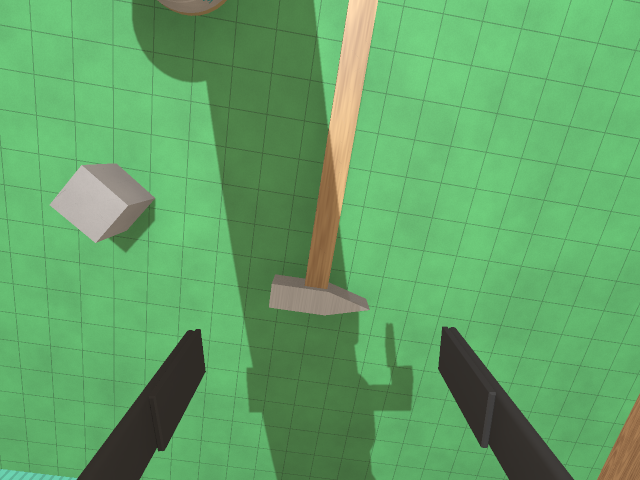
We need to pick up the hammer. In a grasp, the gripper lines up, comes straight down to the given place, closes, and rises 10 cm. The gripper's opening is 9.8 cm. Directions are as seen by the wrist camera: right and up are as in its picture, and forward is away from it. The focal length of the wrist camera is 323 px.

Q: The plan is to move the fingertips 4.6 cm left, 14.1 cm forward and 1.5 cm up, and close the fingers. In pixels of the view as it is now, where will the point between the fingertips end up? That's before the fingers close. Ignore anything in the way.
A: [267, 275]

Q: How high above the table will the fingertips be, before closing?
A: 1.0 cm

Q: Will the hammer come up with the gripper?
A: No.
